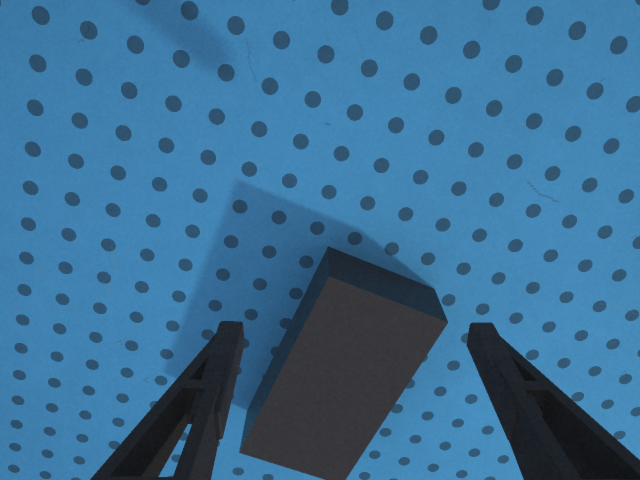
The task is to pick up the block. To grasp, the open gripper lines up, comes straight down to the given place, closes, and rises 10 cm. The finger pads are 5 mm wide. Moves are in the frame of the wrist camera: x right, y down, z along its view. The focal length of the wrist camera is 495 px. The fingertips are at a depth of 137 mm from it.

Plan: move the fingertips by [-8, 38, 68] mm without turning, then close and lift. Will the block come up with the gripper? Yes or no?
Yes

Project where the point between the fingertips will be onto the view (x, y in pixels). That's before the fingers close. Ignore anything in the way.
[324, 394]

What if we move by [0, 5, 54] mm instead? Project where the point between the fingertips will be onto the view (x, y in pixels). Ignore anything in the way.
[347, 320]

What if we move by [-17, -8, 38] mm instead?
[299, 290]

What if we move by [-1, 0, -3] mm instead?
[353, 336]

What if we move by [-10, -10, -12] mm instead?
[319, 302]
